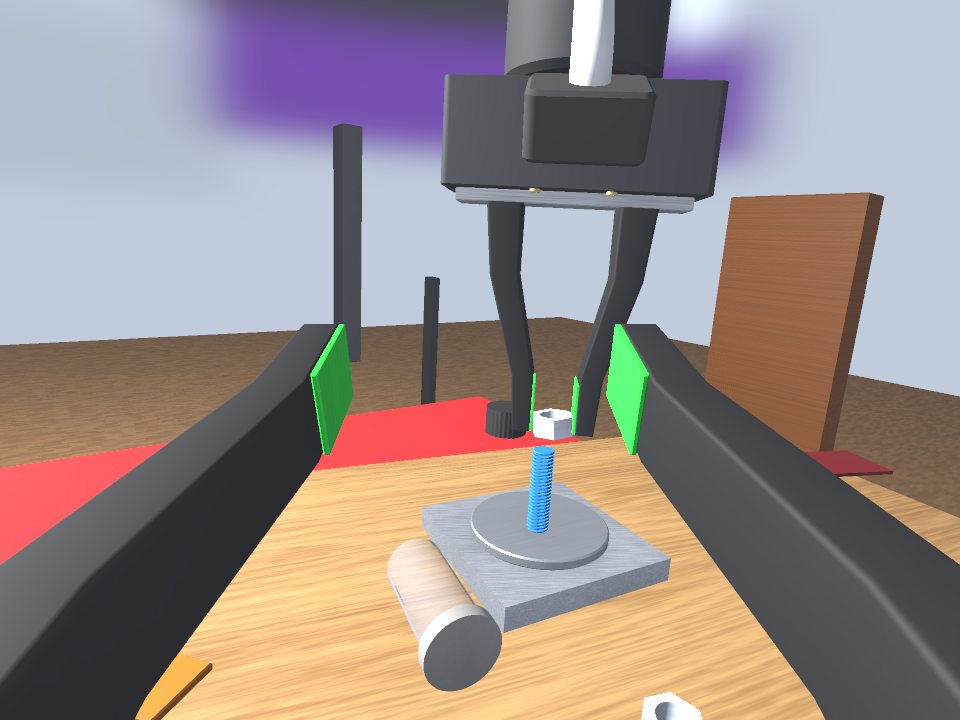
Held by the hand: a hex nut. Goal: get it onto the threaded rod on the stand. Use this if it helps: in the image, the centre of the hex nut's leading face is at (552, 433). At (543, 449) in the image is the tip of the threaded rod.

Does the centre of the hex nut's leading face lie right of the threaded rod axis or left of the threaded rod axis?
right
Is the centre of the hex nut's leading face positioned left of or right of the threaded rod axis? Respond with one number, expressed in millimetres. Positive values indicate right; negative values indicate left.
+3.6
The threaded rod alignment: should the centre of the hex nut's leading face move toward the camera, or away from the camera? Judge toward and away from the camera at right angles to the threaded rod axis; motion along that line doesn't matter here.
away
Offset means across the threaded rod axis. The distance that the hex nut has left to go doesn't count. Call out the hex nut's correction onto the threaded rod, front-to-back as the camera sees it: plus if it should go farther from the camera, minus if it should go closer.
+3.8 mm
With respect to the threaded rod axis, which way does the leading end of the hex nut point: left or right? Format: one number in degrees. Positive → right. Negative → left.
+5
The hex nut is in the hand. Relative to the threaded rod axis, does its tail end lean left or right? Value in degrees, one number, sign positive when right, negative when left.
-5
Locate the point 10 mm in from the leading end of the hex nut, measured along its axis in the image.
(552, 414)
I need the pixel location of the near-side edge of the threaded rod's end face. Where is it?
(543, 453)
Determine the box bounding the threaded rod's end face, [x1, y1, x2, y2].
[533, 445, 554, 453]
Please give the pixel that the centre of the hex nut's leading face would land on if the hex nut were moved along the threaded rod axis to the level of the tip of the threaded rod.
(550, 453)
